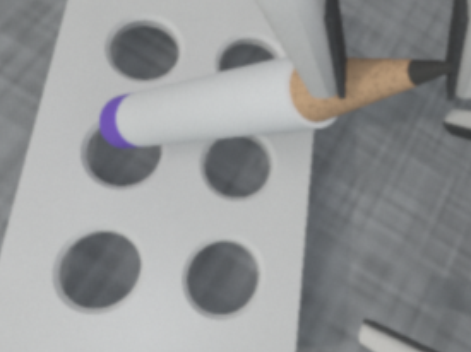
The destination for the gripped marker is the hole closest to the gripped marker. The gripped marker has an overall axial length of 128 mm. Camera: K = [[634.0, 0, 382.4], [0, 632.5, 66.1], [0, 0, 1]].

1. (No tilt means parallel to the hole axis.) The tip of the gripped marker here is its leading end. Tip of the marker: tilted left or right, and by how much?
Left by 25°
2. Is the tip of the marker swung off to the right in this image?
No.
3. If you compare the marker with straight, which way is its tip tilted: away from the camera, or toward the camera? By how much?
Away from the camera, 15 degrees
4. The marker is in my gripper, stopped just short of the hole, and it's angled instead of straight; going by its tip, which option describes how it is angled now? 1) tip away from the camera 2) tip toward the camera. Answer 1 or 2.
1
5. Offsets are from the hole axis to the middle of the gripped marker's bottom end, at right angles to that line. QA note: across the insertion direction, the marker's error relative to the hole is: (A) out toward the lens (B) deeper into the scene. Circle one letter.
B
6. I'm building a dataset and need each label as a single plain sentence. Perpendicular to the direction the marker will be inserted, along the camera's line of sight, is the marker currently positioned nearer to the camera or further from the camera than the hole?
It is positioned further from the camera.
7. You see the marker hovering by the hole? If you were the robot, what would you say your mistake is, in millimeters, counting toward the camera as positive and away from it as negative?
-7.0 mm
